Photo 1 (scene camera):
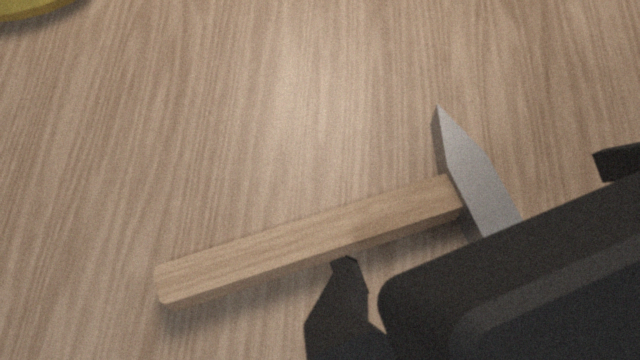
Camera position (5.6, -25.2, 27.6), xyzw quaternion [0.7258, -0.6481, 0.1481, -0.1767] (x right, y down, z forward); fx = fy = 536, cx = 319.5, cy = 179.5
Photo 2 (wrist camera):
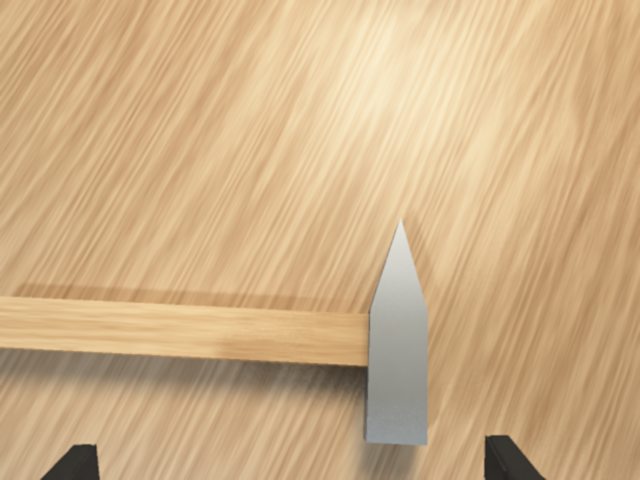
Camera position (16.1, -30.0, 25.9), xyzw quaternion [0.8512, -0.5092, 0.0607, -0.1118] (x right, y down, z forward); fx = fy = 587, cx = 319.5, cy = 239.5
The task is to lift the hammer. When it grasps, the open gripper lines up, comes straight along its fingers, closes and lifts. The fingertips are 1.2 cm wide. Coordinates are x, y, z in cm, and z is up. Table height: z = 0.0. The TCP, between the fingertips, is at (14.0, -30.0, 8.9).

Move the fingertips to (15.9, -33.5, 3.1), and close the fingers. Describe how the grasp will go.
The fingers miss it, and close on air.

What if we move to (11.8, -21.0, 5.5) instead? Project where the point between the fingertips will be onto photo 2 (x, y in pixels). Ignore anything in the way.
(33, 377)

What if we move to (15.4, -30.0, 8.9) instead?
(315, 413)

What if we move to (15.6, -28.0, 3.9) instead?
(272, 376)

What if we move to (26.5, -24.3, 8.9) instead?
(322, 20)

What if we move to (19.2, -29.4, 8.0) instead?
(355, 291)

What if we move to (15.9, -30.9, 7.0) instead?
(348, 412)

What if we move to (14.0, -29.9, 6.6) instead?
(292, 450)
